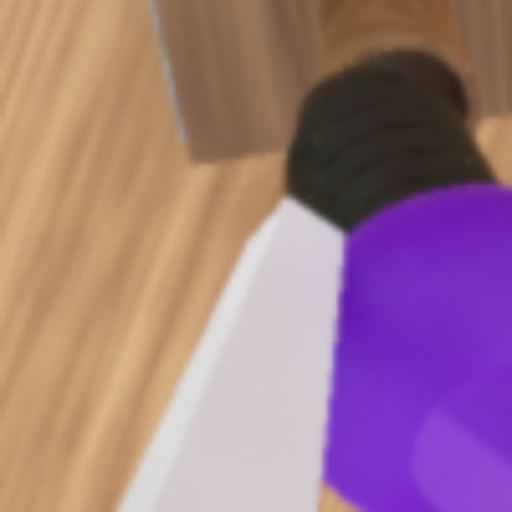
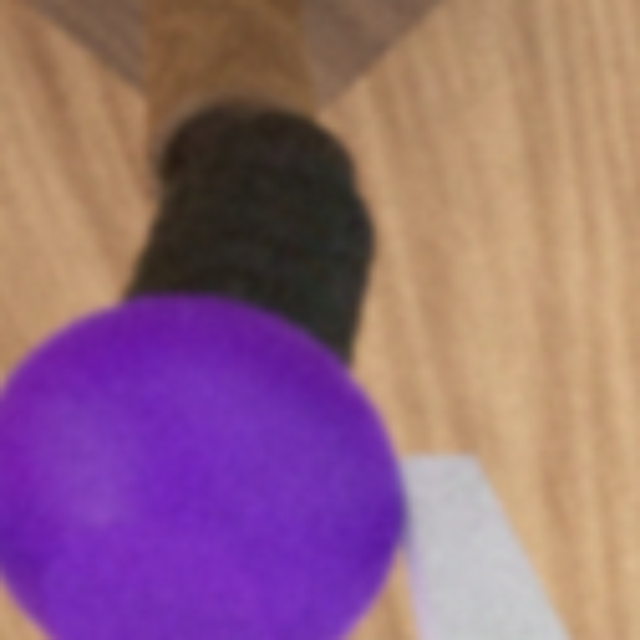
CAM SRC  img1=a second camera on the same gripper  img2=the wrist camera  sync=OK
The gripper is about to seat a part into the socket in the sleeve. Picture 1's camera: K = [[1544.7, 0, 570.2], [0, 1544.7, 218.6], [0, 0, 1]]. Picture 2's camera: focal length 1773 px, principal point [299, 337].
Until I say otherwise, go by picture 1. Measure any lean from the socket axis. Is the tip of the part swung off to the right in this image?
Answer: No.

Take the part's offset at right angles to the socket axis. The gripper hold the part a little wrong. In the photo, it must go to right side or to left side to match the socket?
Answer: Right side

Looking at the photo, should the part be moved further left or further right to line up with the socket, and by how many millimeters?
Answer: Further right, 6 mm

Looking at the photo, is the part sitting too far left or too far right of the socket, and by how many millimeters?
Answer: Too far left, 6 mm

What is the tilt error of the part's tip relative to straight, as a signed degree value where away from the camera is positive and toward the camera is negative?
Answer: -8.9°

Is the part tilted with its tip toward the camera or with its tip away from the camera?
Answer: It's tilted 8.9° with its tip toward the camera.

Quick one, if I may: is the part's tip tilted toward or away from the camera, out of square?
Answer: Toward

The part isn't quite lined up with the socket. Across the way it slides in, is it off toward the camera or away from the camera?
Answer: toward

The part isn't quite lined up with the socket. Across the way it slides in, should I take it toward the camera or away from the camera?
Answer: away
